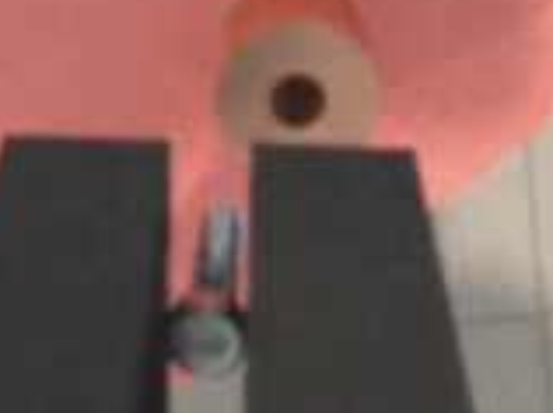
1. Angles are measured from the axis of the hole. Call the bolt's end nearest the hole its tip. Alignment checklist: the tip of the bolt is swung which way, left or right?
right
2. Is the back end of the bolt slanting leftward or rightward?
It slants leftward.
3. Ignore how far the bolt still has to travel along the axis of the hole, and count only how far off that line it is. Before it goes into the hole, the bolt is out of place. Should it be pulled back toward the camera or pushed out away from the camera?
Pulled back
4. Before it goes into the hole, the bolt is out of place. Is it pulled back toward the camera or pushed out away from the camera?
Pushed out
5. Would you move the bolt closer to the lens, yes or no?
Yes
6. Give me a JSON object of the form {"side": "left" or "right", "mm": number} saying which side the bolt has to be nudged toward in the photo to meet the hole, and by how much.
{"side": "right", "mm": 5}
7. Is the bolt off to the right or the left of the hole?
It's off to the left.
